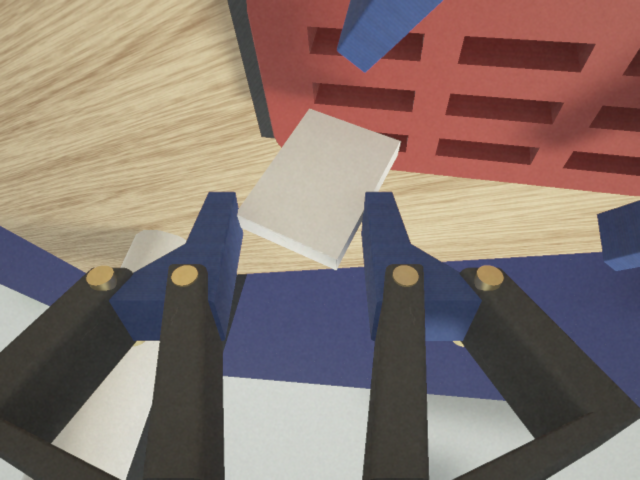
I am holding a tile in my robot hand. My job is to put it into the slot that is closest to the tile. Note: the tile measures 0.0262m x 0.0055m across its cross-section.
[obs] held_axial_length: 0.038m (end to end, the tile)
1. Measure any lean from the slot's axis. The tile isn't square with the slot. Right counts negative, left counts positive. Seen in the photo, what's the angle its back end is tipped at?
16°

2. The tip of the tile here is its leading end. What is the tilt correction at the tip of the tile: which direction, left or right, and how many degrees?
Left, 16°

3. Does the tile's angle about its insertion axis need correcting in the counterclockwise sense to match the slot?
Yes.

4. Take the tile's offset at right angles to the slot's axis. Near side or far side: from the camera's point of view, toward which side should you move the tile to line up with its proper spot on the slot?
Near side

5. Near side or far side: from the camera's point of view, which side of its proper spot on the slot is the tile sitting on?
Far side

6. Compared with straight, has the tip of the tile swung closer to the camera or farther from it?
closer

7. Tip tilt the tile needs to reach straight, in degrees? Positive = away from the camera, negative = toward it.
+2°
